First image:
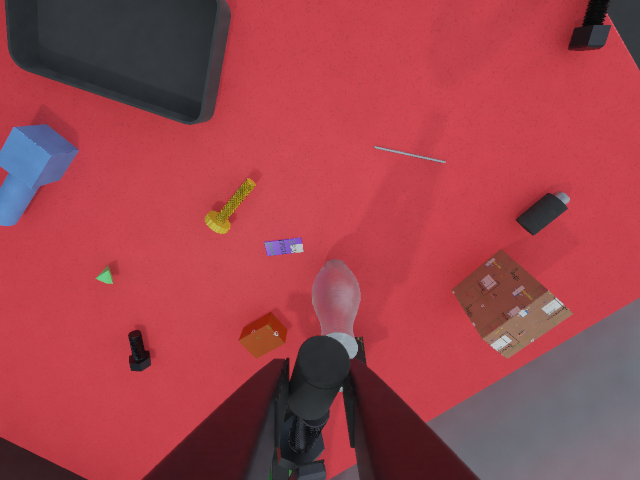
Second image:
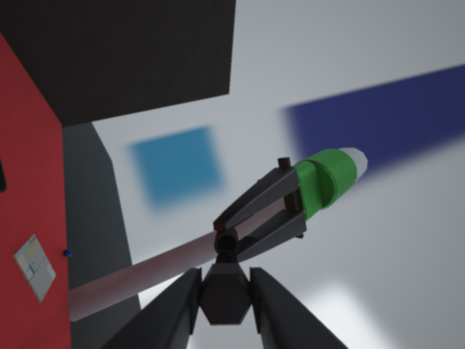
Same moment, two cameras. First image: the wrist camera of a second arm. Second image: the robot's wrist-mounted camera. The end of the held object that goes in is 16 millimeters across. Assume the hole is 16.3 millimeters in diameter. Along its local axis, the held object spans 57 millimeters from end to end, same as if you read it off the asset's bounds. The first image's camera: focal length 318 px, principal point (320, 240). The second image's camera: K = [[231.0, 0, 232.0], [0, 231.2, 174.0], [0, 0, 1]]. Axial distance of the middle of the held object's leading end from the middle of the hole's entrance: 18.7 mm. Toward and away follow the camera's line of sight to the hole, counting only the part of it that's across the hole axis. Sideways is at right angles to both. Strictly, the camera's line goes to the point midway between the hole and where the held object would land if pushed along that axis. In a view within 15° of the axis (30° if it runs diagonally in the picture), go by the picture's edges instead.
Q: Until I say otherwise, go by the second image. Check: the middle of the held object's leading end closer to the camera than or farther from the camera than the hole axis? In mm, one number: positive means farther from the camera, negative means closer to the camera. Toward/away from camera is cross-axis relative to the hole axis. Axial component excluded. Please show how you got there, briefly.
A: The second image: tip at (226, 260), hole at (226, 245)
The first image: tip at (314, 409), hole at (309, 395)
Let g be the gap along the axis, d the offset away from the second image's camera, and s the offset to the right in the second image
s ≈ 0.2 mm
In the second image it looks 10.7 mm out along the axis: 0.27 g + 0.96 d = 10.7
In the first image it looks 4.8 mm out along the axis: 0.42 g - 0.53 d + 0.74 s = 4.8
Solving: g = 18.6 mm, d = 5.9 mm
So: 5.9
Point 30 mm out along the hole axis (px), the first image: (299, 420)
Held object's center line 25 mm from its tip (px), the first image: (305, 428)
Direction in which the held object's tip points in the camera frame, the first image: [0.20, -0.74, -0.64]
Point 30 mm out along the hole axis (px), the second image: (226, 257)
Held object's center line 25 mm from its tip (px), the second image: (226, 274)
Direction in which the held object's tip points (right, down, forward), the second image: [-0.02, 0.03, 1.00]
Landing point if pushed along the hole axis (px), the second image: (226, 252)
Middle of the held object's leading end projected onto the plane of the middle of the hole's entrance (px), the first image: (322, 393)
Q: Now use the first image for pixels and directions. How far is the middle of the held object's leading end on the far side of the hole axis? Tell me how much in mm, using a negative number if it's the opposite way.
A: 3.5
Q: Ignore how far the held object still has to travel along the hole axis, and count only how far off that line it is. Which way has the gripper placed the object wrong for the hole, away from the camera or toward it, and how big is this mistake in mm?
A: Away from the camera, 3.5 mm.
